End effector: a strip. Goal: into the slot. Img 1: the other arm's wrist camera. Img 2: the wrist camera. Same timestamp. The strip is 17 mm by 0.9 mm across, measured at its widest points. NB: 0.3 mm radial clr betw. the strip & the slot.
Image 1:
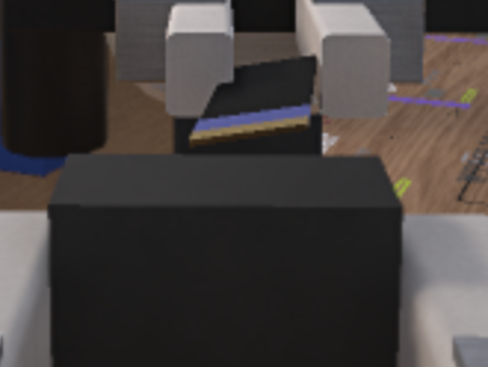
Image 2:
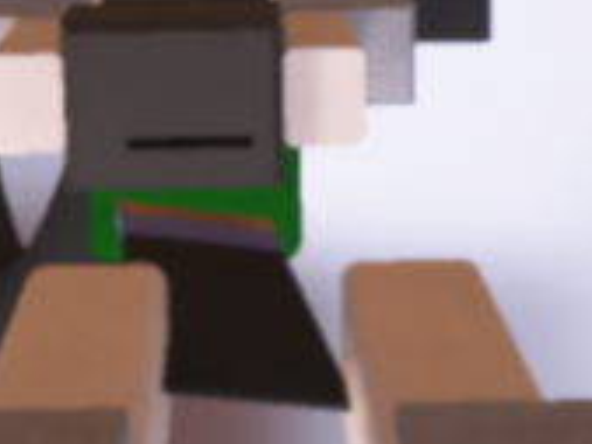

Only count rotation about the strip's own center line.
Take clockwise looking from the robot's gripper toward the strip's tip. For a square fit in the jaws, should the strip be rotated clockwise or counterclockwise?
counterclockwise
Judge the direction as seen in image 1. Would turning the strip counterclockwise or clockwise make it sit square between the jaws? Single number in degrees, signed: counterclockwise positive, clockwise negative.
-10.7
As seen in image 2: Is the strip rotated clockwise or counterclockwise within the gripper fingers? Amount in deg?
clockwise, 10.7°
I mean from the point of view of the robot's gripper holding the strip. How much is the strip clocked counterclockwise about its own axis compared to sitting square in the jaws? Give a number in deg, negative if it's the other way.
-10.7
